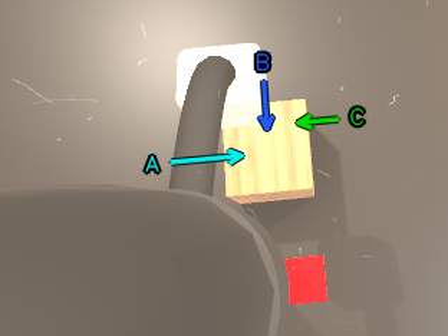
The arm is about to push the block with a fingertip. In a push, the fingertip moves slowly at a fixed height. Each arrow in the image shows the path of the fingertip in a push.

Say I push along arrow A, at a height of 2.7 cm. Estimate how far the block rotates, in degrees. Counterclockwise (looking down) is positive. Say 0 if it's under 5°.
0
